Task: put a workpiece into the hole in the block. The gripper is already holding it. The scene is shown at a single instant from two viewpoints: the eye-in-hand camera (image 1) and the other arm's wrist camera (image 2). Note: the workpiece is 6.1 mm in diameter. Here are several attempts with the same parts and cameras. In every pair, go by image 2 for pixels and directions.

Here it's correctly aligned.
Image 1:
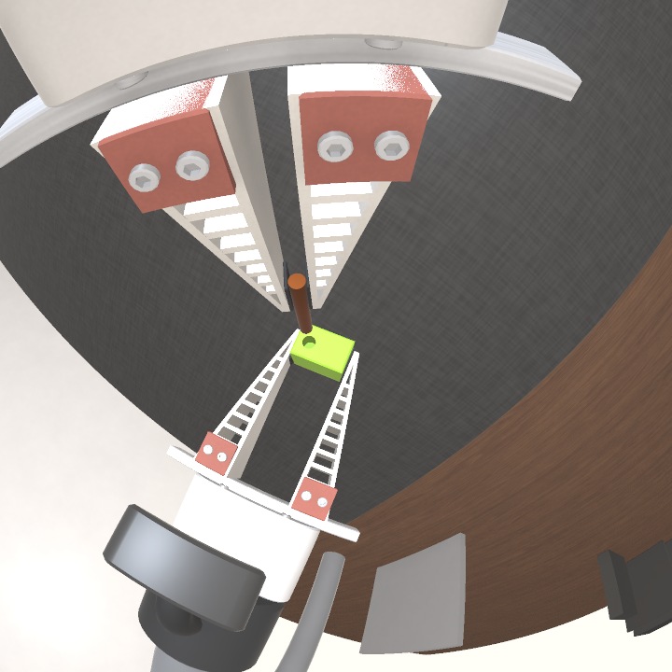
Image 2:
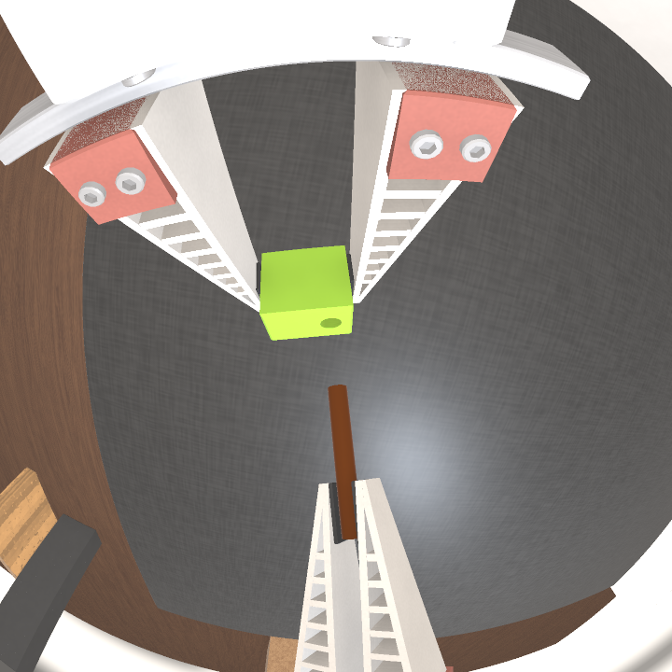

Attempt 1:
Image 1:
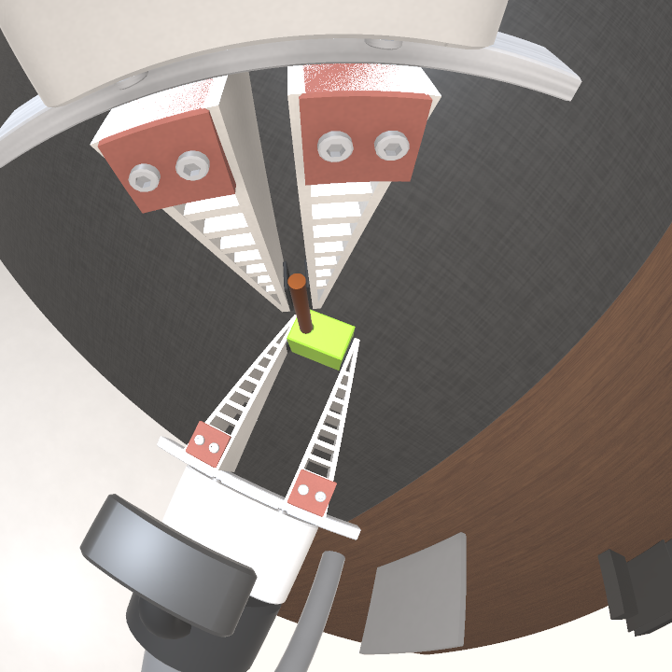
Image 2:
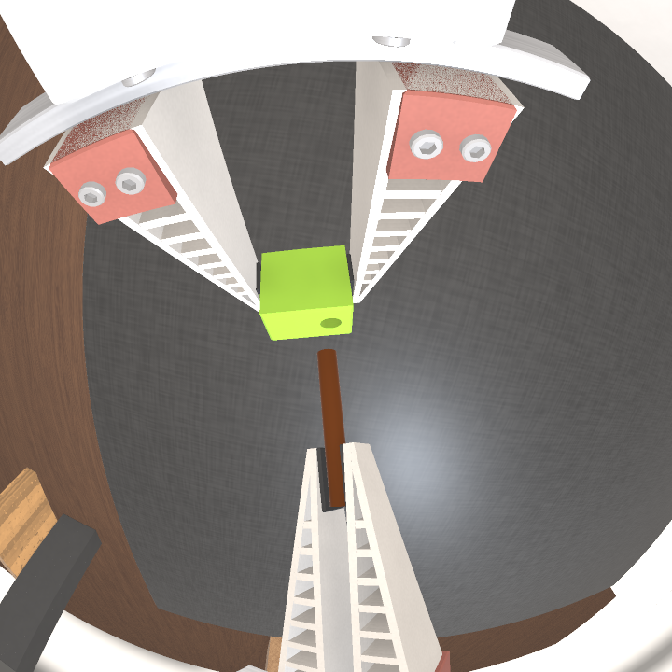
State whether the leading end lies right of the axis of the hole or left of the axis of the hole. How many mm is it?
2 mm left
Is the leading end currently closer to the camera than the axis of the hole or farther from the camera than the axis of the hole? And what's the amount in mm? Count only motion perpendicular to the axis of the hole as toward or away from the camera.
4 mm closer
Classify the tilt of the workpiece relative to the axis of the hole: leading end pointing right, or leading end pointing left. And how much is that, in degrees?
0°
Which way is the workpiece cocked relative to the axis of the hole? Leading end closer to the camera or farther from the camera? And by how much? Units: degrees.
0°
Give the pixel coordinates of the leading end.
(326, 352)

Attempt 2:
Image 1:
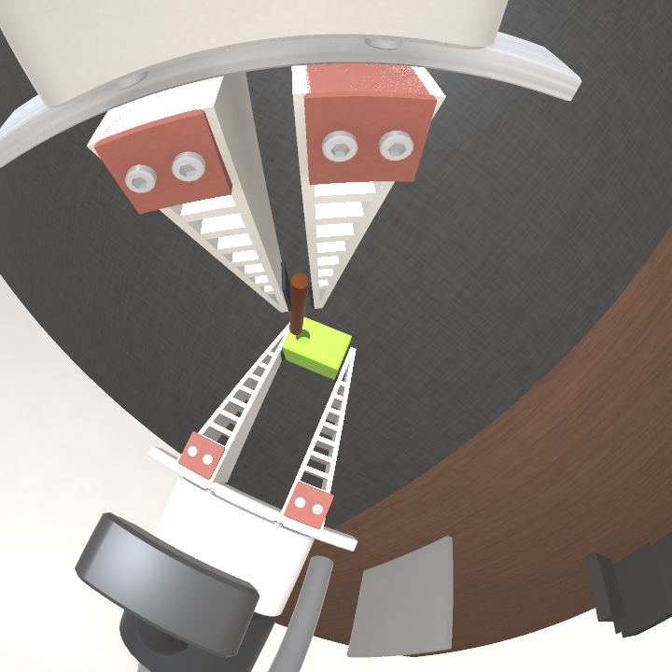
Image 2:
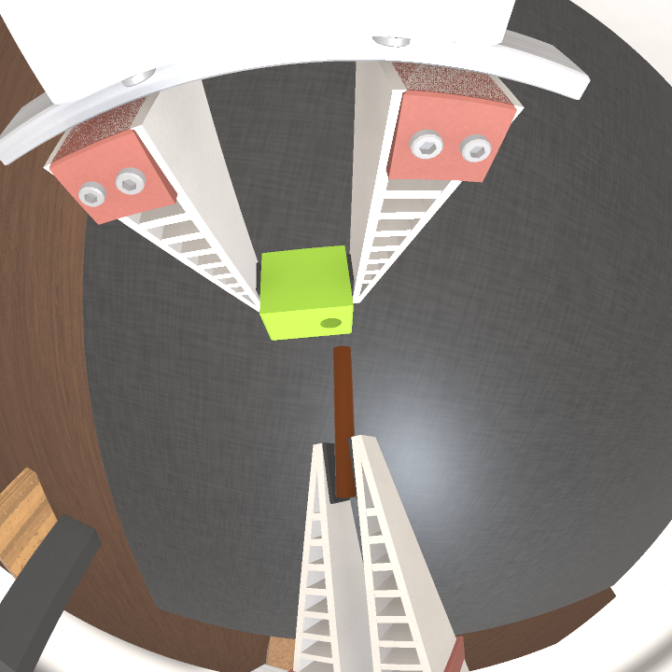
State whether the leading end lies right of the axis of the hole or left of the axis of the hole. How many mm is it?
3 mm right
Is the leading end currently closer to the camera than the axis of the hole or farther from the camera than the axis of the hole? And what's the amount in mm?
1 mm closer
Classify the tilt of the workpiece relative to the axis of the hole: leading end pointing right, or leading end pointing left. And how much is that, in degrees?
4° right
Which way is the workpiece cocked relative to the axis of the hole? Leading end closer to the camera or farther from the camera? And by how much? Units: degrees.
2° closer
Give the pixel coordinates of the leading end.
(342, 349)

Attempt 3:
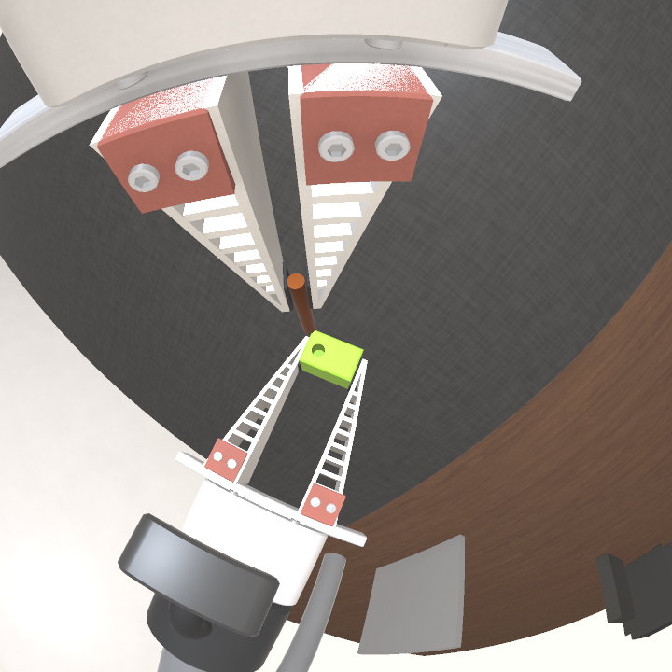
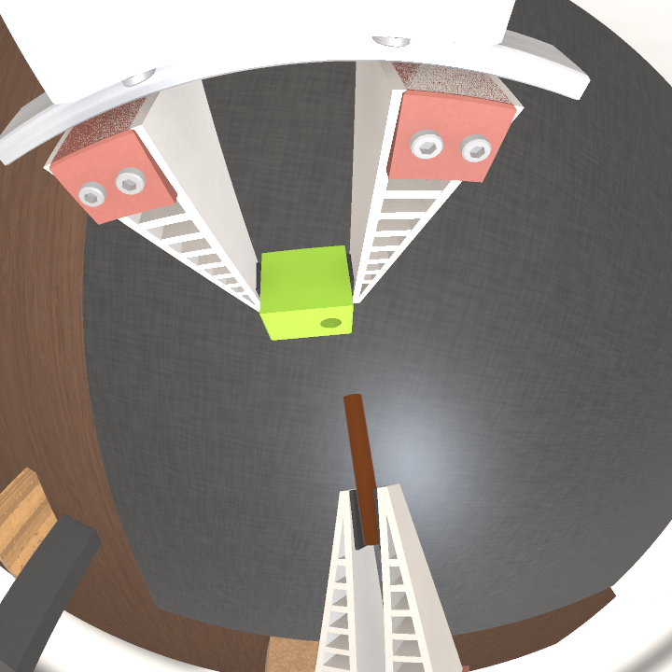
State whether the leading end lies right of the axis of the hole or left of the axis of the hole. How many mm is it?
4 mm right
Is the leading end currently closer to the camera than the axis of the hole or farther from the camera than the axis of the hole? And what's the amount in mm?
2 mm farther
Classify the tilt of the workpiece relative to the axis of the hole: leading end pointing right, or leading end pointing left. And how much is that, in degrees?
2° left
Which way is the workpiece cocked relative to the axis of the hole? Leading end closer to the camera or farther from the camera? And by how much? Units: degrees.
1° farther
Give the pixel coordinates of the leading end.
(352, 396)

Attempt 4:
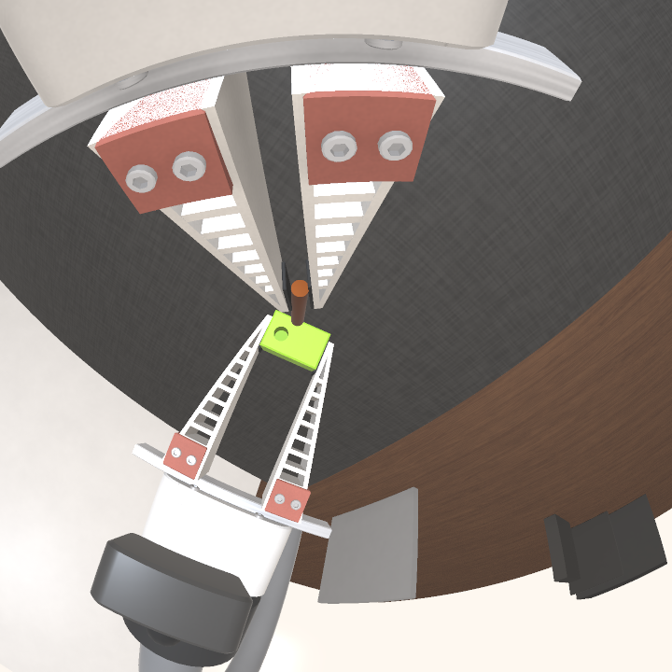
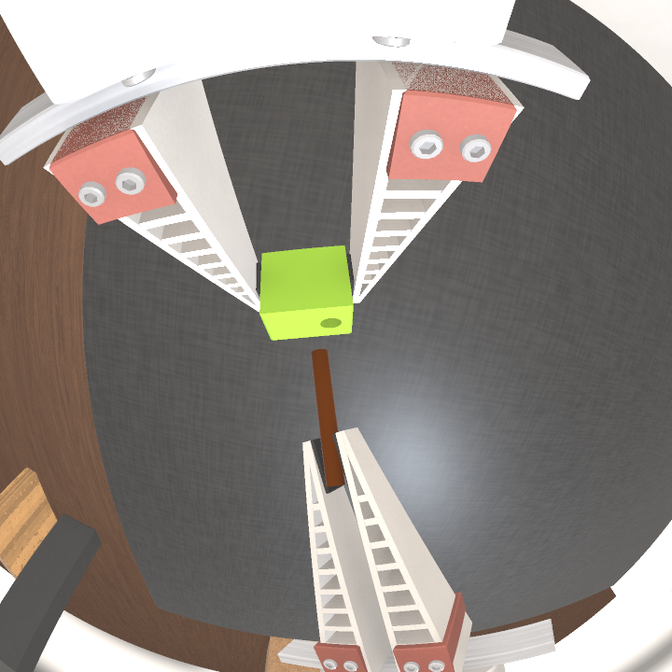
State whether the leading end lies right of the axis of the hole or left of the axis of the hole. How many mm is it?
5 mm left
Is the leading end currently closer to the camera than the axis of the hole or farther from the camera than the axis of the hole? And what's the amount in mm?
8 mm farther
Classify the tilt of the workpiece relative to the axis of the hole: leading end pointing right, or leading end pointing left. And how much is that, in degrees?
2° left
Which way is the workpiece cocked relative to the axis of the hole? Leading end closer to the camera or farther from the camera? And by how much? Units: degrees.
1° closer
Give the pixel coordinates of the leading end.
(319, 352)

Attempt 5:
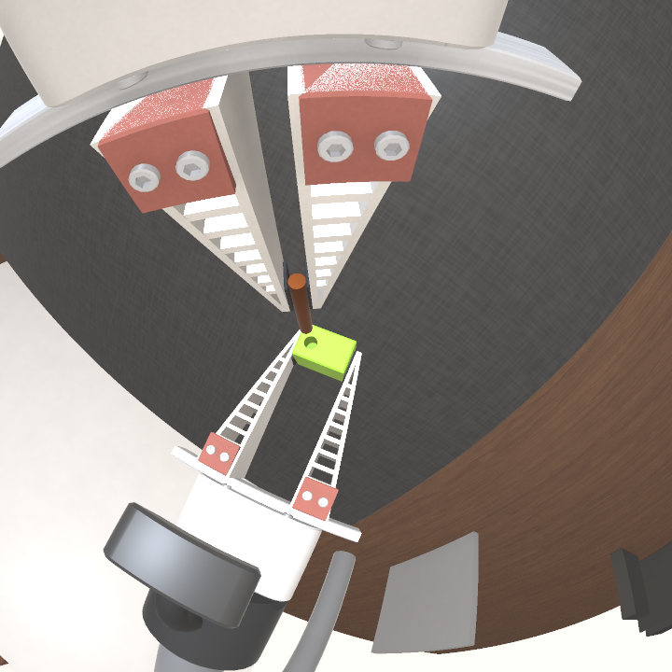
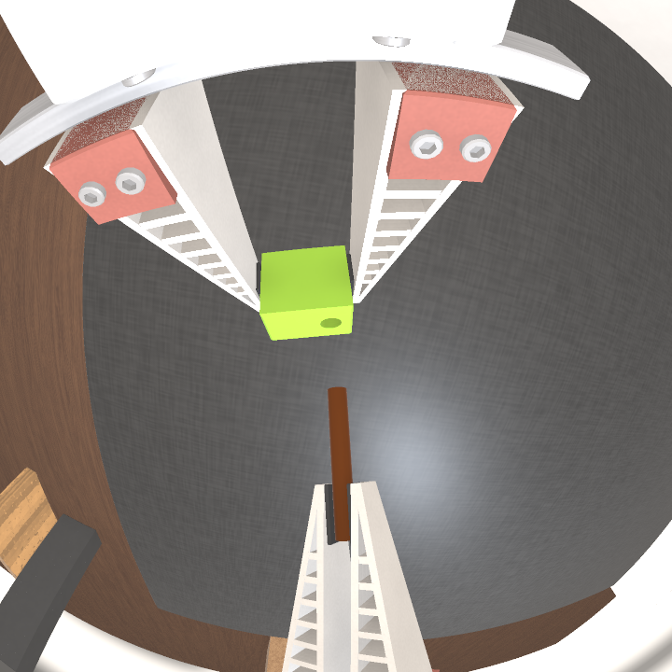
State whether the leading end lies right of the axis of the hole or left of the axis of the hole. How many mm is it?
0 mm
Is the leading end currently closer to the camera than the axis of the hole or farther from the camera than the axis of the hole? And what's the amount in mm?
0 mm
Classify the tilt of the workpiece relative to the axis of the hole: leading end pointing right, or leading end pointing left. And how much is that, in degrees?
2° right
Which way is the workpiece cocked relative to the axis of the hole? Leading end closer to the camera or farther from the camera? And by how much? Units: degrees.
1° closer
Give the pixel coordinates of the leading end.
(337, 389)
